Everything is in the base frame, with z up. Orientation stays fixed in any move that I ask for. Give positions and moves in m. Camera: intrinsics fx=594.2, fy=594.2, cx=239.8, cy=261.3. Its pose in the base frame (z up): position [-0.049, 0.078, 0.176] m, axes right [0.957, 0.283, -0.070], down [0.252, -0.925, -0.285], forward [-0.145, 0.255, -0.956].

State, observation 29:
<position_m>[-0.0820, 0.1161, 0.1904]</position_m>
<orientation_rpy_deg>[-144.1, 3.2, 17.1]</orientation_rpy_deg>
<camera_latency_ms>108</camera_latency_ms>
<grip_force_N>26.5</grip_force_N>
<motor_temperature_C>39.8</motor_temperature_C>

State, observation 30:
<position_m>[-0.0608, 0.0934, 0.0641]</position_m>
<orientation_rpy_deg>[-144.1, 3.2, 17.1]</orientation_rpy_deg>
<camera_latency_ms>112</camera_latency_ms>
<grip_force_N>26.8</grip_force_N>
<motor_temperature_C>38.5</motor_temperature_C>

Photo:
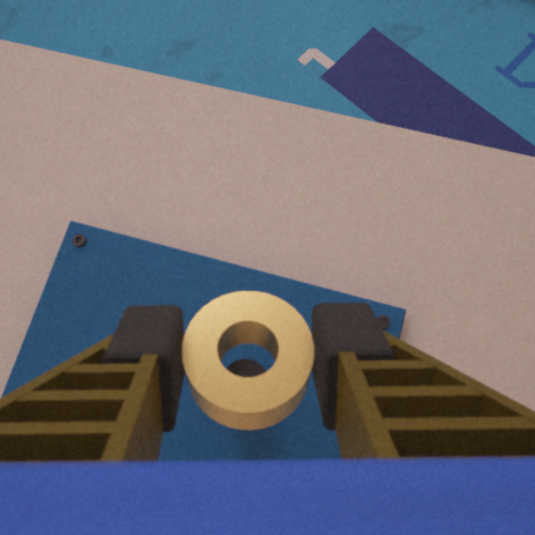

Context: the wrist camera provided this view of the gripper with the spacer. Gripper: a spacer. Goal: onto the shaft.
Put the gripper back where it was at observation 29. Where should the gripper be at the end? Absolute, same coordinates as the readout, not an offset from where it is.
[-0.0820, 0.1161, 0.1904]
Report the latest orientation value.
[-144.1, 3.2, 17.1]
